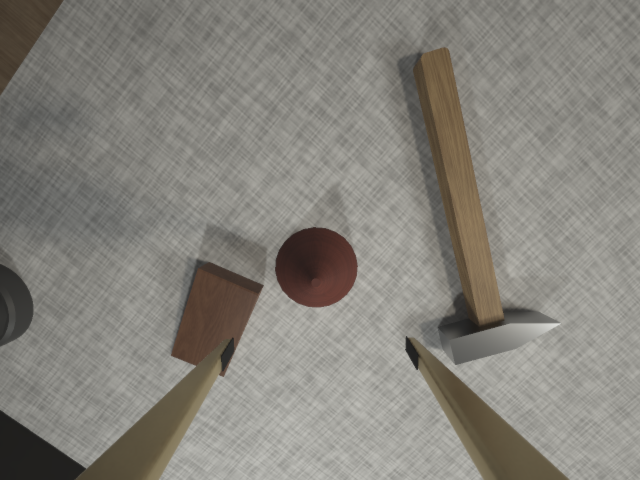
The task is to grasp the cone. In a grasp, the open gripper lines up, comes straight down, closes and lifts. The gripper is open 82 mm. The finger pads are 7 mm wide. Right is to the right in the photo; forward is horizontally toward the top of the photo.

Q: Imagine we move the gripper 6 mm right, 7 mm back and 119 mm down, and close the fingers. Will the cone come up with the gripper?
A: No.

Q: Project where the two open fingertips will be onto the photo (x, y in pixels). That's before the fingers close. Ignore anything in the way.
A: (280, 283) and (371, 282)

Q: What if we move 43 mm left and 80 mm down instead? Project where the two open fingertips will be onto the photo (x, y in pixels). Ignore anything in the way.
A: (209, 289) and (317, 289)

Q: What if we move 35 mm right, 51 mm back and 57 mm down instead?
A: (310, 368) and (426, 367)
